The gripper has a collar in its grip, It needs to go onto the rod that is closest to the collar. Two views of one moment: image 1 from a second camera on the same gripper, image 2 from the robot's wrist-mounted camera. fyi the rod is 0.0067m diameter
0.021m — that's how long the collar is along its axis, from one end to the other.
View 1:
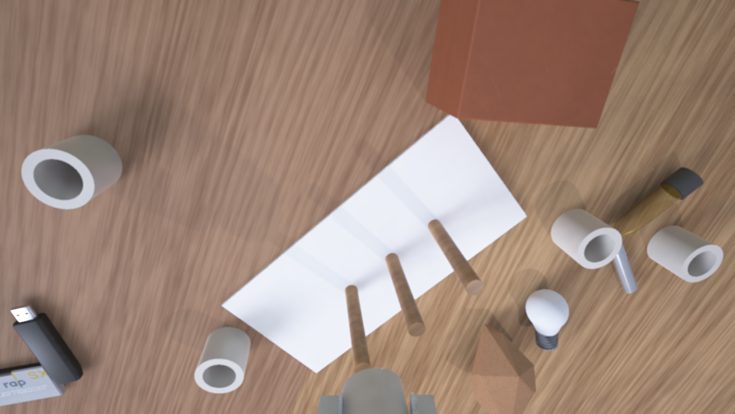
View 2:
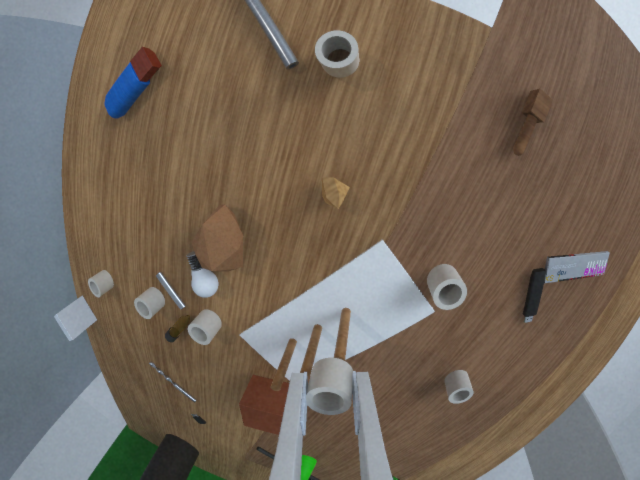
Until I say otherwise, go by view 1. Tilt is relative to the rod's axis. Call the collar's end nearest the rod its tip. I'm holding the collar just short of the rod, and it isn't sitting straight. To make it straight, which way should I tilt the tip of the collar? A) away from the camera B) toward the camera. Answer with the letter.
A
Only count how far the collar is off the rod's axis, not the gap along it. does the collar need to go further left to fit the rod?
yes
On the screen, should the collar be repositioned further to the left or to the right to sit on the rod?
It should be repositioned further to the left.
